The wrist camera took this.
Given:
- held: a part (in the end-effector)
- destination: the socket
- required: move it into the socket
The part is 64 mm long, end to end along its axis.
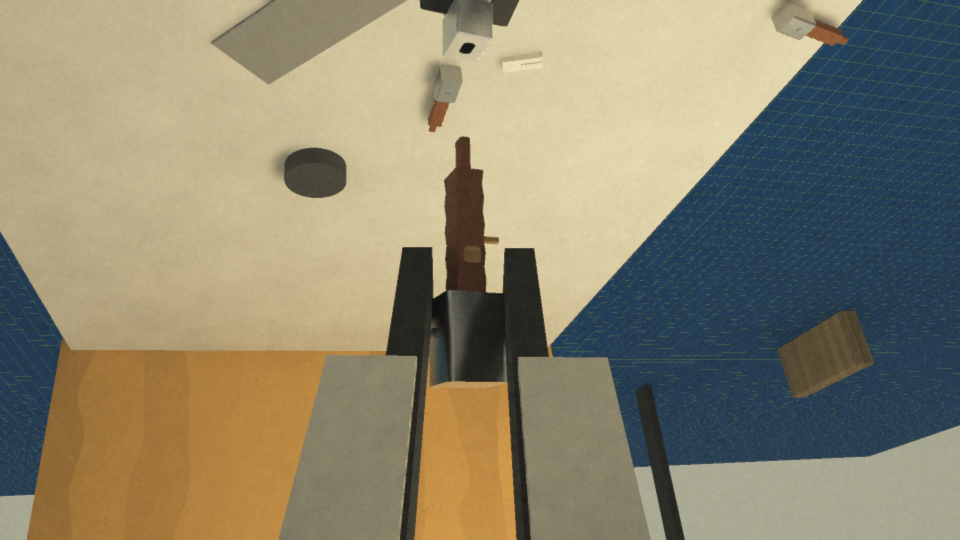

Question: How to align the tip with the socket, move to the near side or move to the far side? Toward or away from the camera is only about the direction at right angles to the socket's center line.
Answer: near side
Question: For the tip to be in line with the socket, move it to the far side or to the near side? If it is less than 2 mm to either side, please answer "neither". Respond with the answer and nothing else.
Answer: near side
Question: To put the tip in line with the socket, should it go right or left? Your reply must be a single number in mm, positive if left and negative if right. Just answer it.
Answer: -1.2
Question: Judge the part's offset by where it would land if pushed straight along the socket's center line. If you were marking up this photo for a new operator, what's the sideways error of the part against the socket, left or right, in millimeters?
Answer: Left, 1.2 mm
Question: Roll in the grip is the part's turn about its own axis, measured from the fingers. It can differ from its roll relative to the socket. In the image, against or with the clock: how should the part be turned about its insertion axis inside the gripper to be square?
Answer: against the clock
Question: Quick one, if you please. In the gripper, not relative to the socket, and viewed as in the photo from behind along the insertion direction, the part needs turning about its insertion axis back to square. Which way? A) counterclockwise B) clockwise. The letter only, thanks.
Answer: A
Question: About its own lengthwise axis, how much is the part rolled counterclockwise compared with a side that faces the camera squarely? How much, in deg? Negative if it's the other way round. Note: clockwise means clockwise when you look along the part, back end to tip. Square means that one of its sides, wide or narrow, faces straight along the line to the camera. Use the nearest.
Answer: -21
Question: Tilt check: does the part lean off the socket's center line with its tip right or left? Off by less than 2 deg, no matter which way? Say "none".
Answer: none
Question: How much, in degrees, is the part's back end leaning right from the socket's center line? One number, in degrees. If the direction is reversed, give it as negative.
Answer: 1
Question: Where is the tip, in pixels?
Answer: x=462, y=140
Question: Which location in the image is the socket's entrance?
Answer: x=467, y=48
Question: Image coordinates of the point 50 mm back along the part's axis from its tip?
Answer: x=466, y=328
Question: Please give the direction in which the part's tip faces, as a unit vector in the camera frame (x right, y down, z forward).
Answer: [-0.03, -0.97, 0.24]
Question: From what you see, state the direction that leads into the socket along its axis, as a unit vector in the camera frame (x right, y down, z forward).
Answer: [0.00, -0.97, 0.23]
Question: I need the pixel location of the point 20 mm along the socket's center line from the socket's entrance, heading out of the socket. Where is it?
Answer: x=467, y=117
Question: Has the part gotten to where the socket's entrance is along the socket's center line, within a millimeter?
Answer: no
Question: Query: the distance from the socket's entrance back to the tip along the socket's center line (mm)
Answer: 25.2 mm
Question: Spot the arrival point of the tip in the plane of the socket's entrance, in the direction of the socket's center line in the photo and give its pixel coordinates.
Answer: x=462, y=53
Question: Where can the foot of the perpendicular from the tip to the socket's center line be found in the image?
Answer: x=467, y=135
